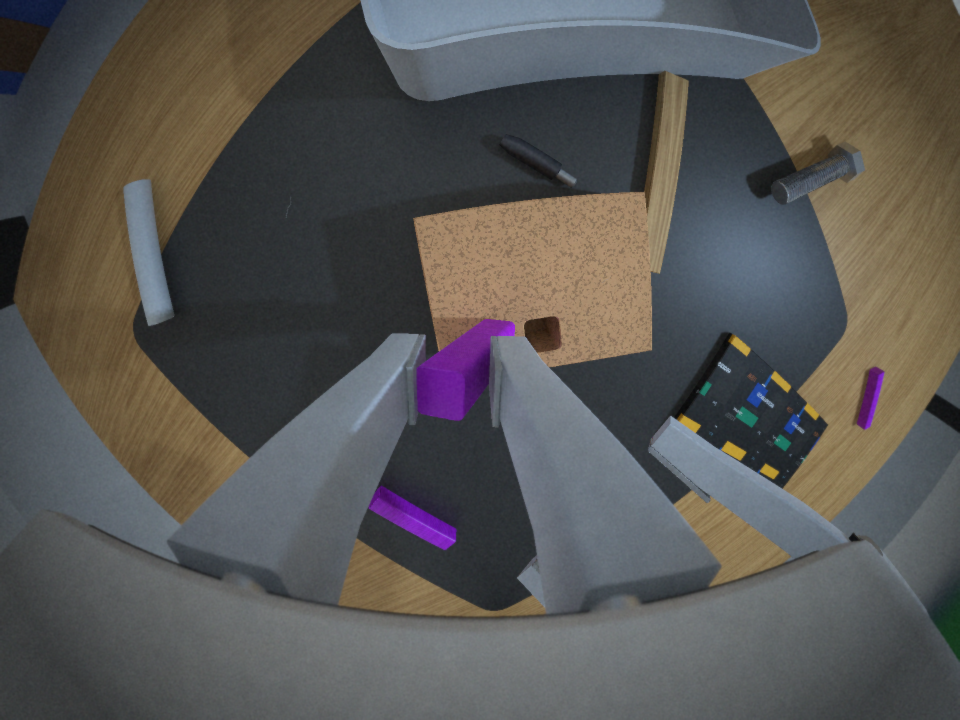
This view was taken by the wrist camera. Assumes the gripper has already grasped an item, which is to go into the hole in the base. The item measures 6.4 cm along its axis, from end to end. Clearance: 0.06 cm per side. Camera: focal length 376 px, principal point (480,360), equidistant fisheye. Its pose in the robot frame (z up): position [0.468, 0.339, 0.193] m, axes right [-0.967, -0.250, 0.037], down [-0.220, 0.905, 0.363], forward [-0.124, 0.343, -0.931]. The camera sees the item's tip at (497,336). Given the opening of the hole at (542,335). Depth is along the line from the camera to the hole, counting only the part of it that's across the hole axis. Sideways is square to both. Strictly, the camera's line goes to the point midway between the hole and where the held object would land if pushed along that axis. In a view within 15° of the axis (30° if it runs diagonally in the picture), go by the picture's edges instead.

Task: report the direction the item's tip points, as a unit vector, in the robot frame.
[-0.33, -0.03, -0.95]

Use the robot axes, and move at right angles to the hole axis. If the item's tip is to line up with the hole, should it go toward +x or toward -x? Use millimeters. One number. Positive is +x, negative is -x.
-19.4

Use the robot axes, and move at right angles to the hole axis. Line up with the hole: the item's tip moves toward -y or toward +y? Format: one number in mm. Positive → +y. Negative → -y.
-4.2

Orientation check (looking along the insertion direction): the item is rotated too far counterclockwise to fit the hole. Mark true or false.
False

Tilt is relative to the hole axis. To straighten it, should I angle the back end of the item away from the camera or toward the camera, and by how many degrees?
Away from the camera, 11 degrees

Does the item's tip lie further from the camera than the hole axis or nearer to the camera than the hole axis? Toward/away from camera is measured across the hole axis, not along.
Nearer

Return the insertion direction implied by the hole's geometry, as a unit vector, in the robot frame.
[0.00, 0.00, -1.00]

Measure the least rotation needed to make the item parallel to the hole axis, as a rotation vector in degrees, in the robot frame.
[2, -19, 0]

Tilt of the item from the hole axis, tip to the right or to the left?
Right

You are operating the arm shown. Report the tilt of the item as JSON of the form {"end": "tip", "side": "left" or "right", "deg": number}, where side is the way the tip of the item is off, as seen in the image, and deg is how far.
{"end": "tip", "side": "right", "deg": 15}
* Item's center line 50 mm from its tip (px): (456,376)
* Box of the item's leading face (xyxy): [480, 318, 515, 354]
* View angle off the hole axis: 21 degrees
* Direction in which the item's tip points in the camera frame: [0.29, -0.30, 0.91]
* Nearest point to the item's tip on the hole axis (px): (544,337)
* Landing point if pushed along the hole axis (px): (497,333)
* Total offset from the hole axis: 19.9 mm
